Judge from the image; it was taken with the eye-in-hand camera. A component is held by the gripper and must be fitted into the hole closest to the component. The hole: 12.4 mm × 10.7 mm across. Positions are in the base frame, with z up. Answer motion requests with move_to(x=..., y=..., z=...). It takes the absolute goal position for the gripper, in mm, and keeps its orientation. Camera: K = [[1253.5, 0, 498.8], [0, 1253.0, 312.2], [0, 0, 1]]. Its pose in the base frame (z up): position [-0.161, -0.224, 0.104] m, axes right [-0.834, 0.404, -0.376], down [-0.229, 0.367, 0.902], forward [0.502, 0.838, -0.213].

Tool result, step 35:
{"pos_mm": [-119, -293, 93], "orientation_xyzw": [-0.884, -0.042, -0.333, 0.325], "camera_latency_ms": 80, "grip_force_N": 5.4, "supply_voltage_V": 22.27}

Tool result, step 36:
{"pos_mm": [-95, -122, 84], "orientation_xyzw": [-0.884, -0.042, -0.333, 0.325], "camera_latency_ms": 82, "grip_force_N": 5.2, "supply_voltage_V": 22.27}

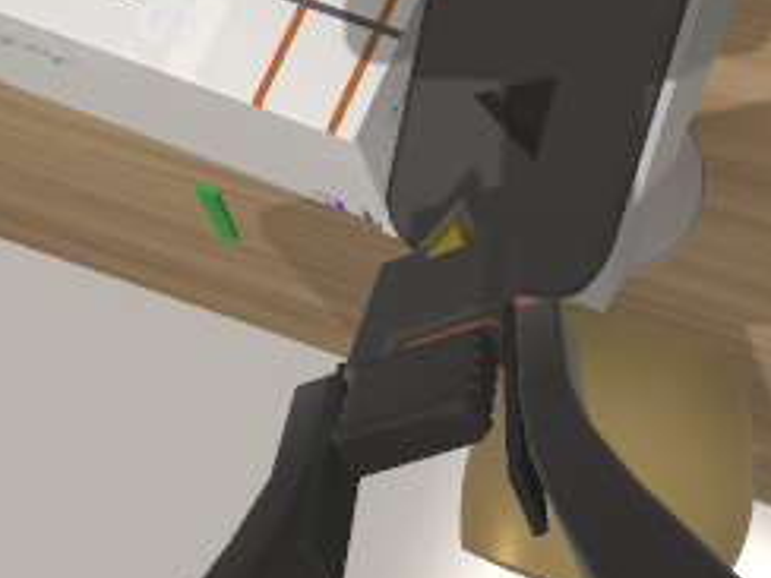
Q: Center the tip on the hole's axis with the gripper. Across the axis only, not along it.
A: move_to(x=-94, y=-128, z=77)
